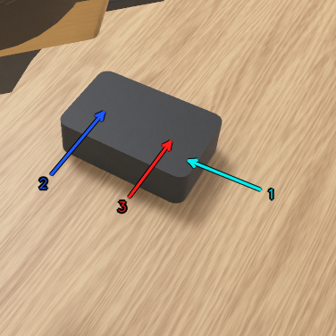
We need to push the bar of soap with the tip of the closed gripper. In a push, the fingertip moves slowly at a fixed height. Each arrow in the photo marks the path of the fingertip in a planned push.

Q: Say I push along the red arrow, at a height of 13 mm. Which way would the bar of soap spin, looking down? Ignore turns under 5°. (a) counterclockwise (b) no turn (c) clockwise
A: a

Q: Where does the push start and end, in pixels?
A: From (129, 196) to (170, 142)
